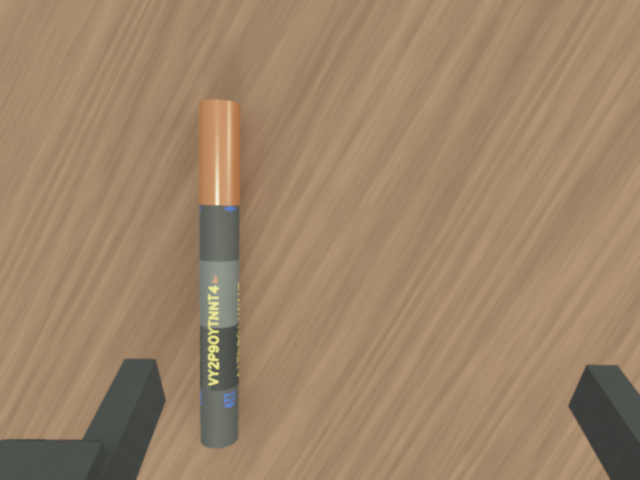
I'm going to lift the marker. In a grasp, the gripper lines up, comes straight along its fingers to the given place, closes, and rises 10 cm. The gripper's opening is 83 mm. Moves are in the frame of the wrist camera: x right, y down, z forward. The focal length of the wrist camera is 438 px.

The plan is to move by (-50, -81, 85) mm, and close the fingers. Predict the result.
It's held firmly, and lifts cleanly.

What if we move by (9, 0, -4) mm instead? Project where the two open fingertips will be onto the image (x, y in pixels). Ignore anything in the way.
(201, 380) and (630, 386)

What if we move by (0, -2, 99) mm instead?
(244, 299) and (438, 301)

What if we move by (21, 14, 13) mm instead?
(272, 418) and (628, 423)
